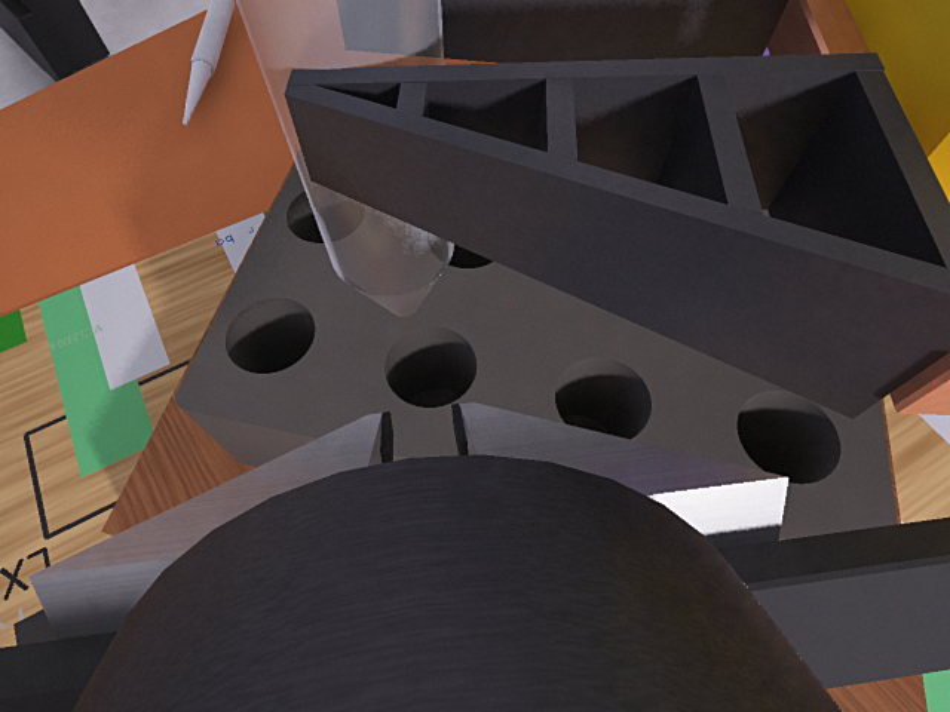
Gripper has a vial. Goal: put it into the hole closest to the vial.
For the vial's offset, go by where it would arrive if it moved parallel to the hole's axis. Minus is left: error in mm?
-4.3 mm

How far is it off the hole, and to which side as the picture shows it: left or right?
4.3 mm to the left

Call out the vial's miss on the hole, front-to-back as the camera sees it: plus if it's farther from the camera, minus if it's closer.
-3.1 mm
